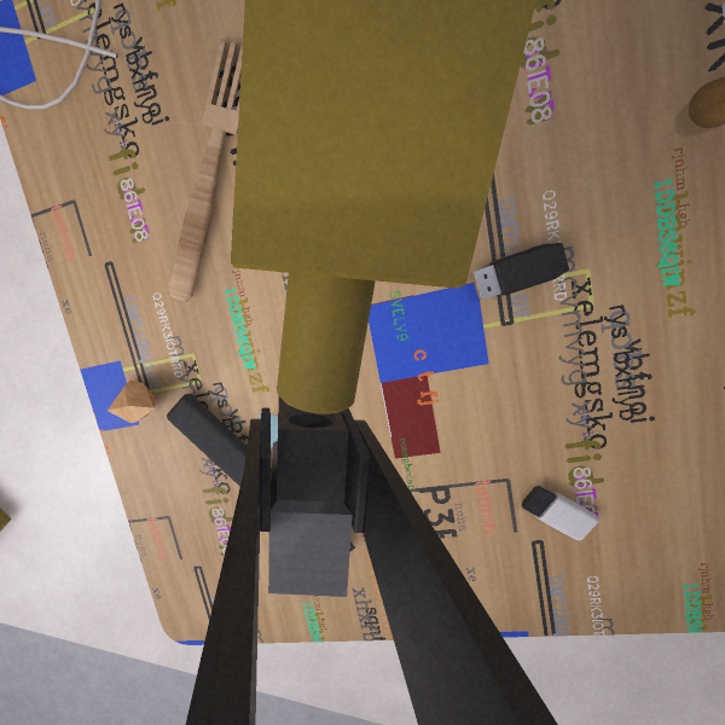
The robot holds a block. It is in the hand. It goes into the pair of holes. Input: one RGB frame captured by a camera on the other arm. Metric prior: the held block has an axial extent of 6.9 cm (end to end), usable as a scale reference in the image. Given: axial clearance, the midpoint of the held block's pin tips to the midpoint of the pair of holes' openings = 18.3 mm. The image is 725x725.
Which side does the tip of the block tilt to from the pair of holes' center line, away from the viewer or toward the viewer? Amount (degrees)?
Away, 5 degrees

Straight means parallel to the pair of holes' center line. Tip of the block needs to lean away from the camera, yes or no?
No

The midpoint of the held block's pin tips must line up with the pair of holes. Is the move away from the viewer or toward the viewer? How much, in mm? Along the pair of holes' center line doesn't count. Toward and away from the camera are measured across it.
Away, 39.7 mm

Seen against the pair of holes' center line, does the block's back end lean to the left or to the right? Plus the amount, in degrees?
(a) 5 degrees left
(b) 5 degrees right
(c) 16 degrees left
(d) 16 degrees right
b

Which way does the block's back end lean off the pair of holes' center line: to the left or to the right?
Right

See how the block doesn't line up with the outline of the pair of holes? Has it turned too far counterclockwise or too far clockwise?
clockwise

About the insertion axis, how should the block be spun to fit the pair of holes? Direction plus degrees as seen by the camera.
CCW 2°

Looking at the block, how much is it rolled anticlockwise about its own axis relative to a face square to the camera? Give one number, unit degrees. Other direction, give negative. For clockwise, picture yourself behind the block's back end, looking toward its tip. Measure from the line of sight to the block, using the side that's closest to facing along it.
5
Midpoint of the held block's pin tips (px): (311, 372)
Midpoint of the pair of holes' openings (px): (308, 404)
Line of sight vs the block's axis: 70 degrees
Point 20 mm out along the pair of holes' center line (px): (310, 322)
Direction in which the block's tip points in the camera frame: [-0.08, 0.94, 0.33]
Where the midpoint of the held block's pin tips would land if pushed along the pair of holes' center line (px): (307, 494)
